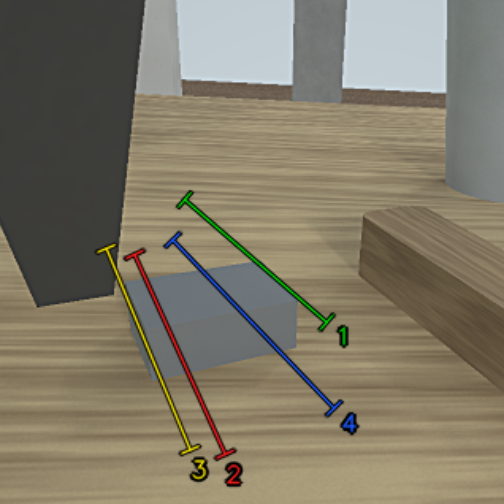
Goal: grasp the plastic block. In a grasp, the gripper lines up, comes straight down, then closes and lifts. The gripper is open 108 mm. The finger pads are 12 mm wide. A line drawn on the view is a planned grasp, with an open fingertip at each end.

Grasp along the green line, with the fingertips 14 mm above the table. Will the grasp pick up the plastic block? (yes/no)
no
